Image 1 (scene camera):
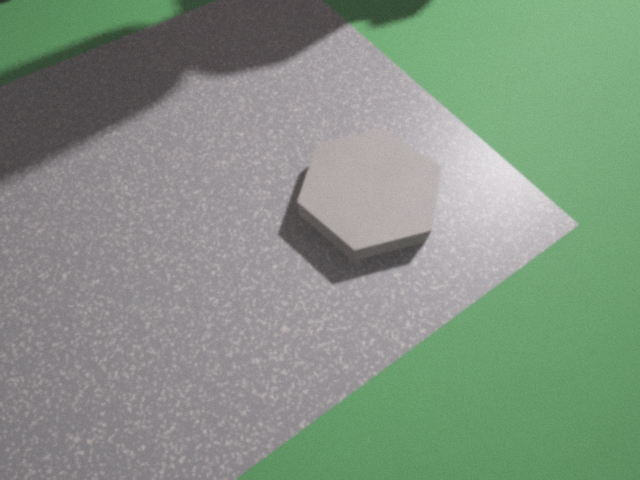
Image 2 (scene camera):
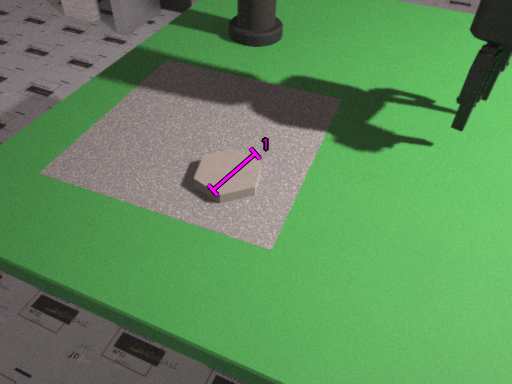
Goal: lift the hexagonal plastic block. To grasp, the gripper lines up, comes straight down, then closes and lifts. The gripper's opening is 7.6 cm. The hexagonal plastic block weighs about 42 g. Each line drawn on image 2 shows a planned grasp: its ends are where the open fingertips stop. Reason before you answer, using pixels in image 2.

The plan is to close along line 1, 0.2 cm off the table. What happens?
Open fingertips: [212, 190] and [255, 153]
Way in: a finger hits the hexagonal plastic block at [217, 185].
Answer: A finger hits the hexagonal plastic block on the way in.
